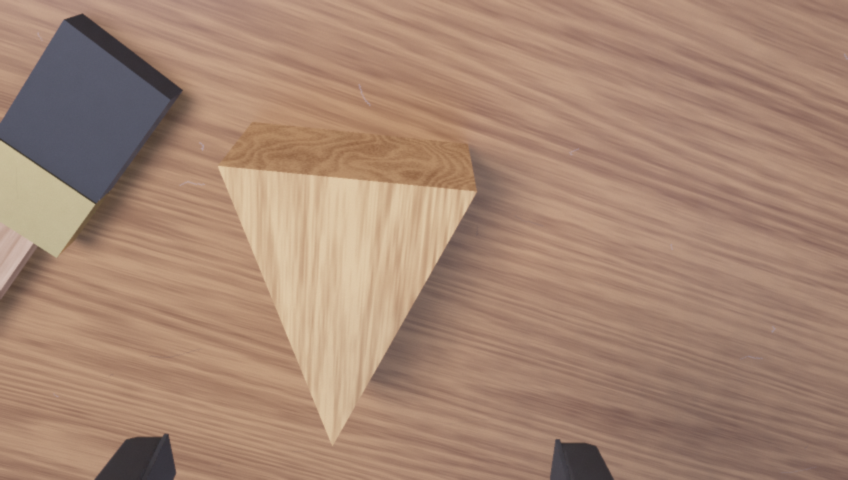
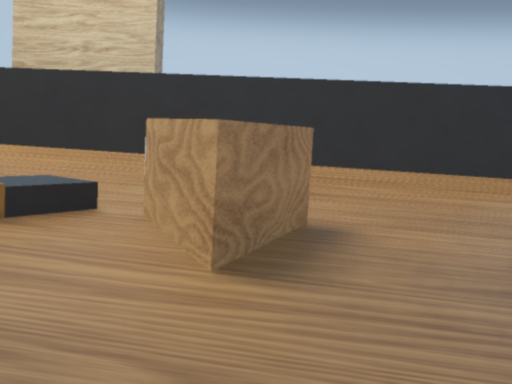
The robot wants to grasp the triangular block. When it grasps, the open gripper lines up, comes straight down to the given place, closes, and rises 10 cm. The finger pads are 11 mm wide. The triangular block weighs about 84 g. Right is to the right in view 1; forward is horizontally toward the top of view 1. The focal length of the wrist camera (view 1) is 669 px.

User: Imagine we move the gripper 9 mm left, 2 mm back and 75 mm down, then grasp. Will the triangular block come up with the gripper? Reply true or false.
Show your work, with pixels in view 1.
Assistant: Open fingertips: (226, 274) and (478, 279)
Their height above the table: 35 mm
Way in: clear.
The fingers overlap it by 5 mm from their tips.
Width at the pads: 49 mm
Once gripped, the pads press on it about 20° from head-on.
Weight: about 84 g
Center of mass: (349, 249), 2 mm horizontally from the middle of where it's gripped
The pads can hold that.
Answer: true

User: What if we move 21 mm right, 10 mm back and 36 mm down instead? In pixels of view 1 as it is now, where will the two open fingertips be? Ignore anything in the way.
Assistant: (307, 379) and (605, 383)

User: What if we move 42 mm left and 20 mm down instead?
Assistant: (16, 388) and (352, 393)
